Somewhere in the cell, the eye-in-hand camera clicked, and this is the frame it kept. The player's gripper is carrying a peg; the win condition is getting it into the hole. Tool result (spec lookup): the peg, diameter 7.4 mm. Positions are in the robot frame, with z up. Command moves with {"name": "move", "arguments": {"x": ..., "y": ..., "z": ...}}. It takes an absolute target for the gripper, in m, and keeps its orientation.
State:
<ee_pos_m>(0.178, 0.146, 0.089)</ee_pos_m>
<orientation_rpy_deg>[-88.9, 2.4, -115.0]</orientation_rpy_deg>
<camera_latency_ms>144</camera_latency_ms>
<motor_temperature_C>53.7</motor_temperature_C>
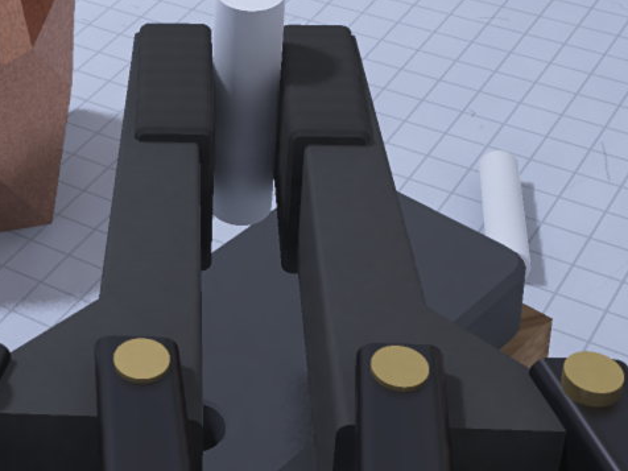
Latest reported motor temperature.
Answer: 53.7 C
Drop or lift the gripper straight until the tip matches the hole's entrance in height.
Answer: {"name": "move", "arguments": {"x": 0.178, "y": 0.146, "z": 0.063}}
